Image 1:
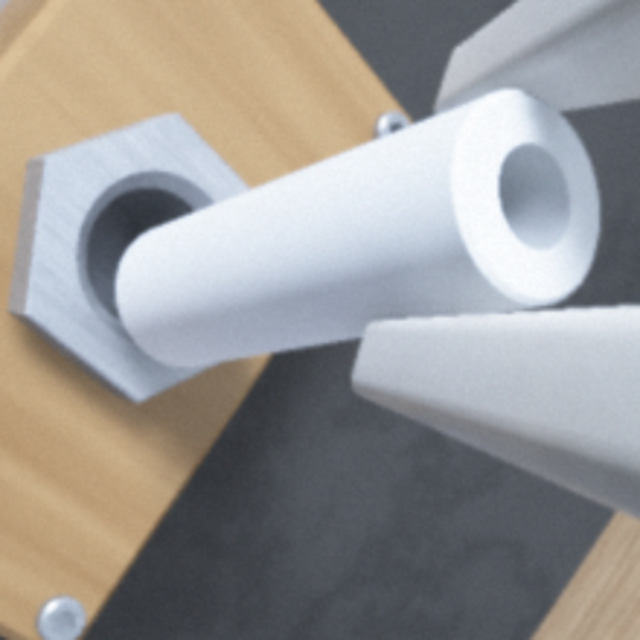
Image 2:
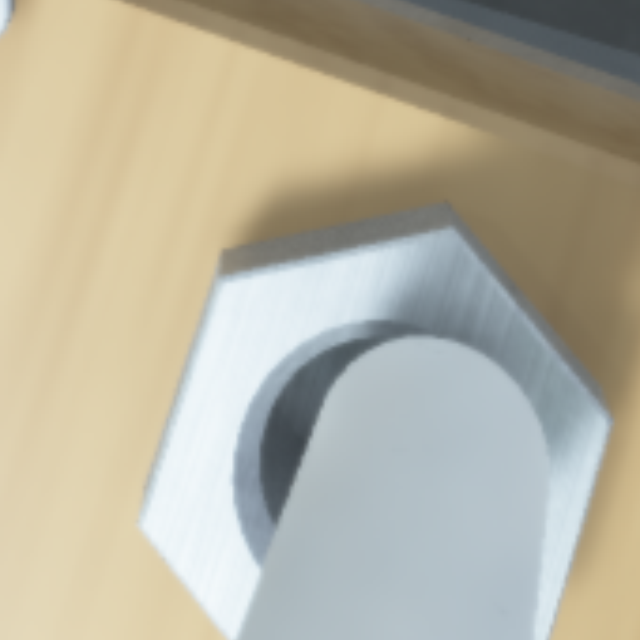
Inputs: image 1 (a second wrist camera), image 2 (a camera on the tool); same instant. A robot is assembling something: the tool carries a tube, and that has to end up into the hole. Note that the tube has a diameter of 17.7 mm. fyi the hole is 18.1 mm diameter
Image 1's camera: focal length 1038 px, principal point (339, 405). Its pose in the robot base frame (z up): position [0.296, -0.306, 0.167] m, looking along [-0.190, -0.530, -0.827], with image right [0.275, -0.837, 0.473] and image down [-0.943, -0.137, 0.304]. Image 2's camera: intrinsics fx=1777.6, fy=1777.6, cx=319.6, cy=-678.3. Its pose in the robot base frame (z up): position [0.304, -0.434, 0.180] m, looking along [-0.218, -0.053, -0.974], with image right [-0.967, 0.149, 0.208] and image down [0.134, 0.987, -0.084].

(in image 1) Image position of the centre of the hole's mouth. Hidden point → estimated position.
(158, 259)
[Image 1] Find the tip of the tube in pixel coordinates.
(180, 296)
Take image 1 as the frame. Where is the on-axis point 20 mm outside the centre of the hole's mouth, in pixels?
(241, 263)
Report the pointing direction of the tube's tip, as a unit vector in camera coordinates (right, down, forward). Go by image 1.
[-0.62, 0.06, 0.79]
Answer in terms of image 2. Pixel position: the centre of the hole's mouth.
(377, 475)
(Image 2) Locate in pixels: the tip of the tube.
(430, 463)
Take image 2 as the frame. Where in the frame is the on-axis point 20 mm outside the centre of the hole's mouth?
(389, 624)
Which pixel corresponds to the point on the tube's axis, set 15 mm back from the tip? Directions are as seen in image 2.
(403, 578)
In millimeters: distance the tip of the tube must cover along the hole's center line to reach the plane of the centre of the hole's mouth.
3.8 mm
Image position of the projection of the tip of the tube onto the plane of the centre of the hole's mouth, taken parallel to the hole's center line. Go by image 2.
(427, 439)
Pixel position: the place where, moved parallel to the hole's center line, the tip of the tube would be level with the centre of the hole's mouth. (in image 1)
(166, 295)
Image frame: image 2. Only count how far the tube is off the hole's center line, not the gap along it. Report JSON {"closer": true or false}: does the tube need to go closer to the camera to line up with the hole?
{"closer": false}
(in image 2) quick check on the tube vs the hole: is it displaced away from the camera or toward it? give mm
toward the camera, 2.1 mm
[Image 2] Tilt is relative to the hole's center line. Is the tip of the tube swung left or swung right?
It's swung right.
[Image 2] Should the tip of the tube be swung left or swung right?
It should be swung left.
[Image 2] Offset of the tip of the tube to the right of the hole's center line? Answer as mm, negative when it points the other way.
+4.1
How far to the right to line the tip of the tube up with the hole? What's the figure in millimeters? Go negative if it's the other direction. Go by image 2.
-4.1
